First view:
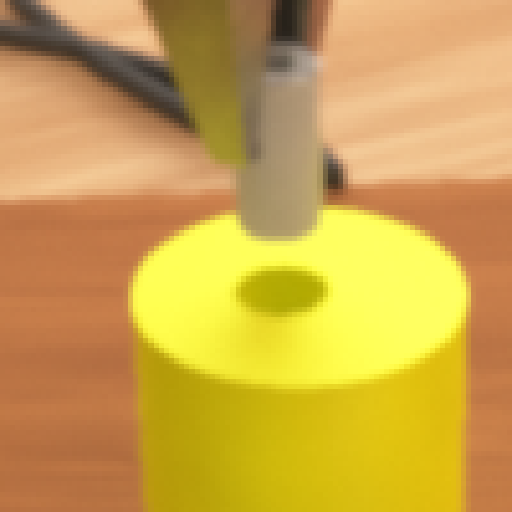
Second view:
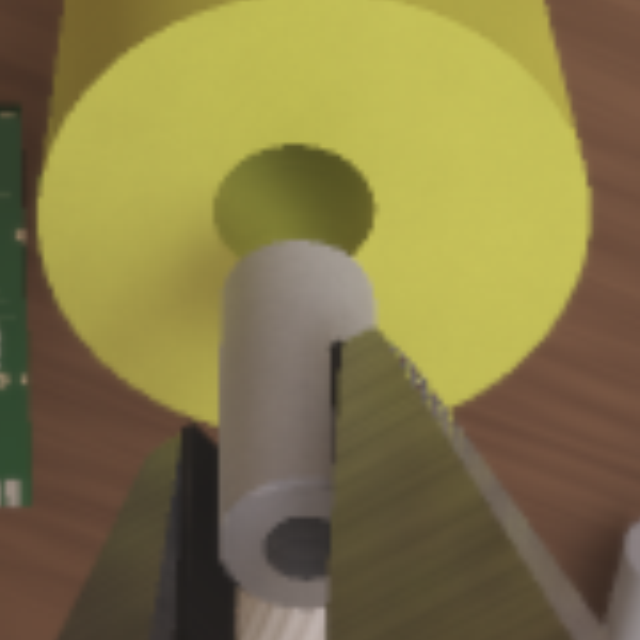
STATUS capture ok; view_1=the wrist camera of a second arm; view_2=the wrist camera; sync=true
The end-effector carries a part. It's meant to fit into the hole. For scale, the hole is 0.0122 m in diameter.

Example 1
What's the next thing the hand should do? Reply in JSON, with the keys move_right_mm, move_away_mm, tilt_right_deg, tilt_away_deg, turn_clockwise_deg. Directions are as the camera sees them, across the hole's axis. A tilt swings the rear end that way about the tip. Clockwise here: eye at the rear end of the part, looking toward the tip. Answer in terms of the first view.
{"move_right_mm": 0.0, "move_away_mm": 0.0, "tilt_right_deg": 0, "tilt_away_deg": 0, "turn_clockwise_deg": 0}
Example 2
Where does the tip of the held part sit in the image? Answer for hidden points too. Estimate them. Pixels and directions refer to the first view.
(279, 220)
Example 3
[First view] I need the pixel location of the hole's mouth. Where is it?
(281, 290)
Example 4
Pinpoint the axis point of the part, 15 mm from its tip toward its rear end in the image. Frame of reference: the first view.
(276, 115)
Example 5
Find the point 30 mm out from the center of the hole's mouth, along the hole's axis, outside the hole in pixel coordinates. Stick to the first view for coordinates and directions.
(275, 81)
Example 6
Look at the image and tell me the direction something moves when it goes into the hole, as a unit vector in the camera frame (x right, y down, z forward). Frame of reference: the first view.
[0.08, 0.89, 0.45]
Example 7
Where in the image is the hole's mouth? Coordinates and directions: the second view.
(294, 211)
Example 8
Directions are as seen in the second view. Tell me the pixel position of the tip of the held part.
(297, 302)
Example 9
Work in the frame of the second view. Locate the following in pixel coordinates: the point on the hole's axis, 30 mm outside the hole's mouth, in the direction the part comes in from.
(306, 515)
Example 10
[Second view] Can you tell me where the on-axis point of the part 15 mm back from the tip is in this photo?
(302, 459)
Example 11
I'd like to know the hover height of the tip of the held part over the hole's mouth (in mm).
10
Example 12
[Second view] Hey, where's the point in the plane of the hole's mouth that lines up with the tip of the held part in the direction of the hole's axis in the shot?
(293, 211)
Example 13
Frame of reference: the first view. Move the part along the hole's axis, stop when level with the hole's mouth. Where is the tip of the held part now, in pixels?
(281, 290)
